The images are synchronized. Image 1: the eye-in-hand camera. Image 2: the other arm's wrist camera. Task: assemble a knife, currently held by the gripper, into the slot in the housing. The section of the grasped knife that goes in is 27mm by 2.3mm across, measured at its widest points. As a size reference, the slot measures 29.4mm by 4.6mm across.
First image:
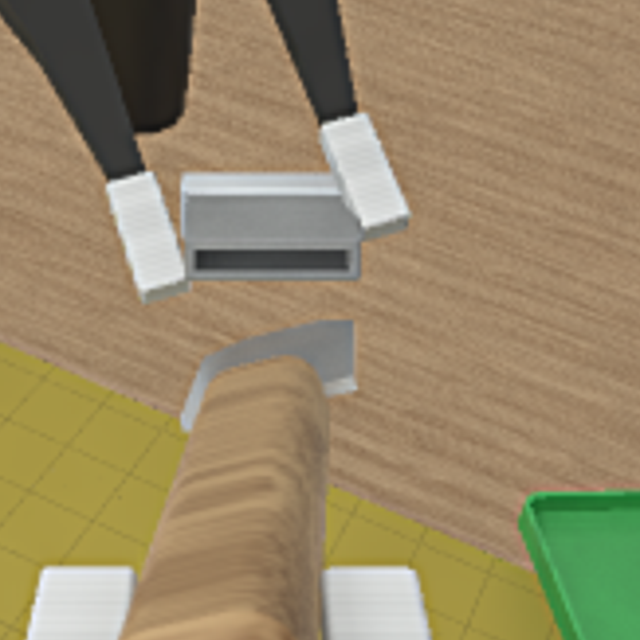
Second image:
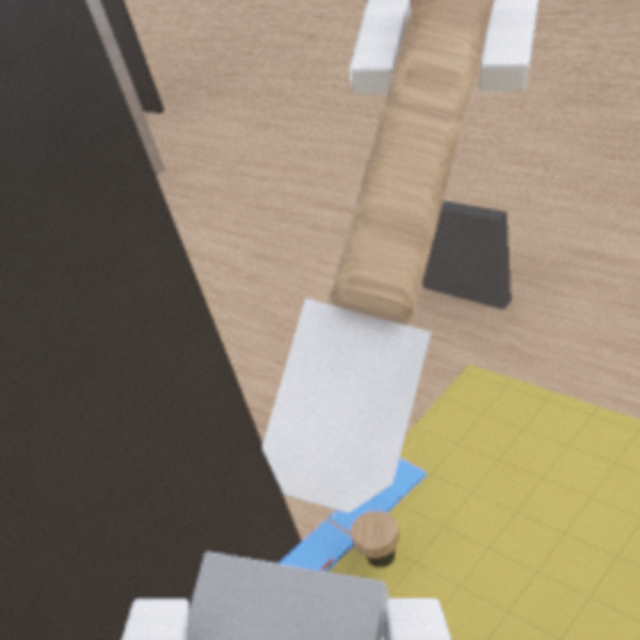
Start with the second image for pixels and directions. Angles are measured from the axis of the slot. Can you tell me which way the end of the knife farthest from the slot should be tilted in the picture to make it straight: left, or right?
Left

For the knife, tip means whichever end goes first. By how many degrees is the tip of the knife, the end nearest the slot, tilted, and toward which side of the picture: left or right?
3° to the left

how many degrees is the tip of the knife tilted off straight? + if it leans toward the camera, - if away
-10°

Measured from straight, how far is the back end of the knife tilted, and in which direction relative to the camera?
10°, toward the camera

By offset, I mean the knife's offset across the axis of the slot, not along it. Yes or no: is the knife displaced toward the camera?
No

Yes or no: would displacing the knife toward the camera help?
Yes

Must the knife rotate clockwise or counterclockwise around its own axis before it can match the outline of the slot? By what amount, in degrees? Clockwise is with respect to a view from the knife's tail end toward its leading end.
Clockwise, 17°

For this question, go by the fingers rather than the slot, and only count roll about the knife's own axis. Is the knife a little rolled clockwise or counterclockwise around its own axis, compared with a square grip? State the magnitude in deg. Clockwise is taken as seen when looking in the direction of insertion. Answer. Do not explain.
Counterclockwise, 16°

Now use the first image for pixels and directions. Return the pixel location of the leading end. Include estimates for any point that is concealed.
[281, 332]

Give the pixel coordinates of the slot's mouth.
[272, 260]

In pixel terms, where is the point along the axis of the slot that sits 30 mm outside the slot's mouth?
[278, 325]

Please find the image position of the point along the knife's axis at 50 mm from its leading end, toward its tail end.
[263, 424]

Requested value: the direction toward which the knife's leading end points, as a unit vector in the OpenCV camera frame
[0.10, -0.24, 0.97]

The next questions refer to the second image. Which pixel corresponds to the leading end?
[316, 503]

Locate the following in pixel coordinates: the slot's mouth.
[297, 572]

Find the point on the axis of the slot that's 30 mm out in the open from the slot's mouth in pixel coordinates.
[329, 426]

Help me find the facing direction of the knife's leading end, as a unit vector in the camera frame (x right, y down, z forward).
[-0.27, 0.94, -0.19]

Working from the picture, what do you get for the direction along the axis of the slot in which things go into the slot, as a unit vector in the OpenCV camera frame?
[-0.23, 0.90, -0.36]

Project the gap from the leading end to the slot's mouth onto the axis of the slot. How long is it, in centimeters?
1.6 cm

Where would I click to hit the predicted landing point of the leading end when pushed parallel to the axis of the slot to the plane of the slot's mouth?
[298, 582]

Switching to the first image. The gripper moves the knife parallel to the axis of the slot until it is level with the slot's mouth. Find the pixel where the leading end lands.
[278, 297]

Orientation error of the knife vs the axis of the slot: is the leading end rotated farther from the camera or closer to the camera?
Farther

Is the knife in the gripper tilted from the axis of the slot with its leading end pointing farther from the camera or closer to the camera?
Farther
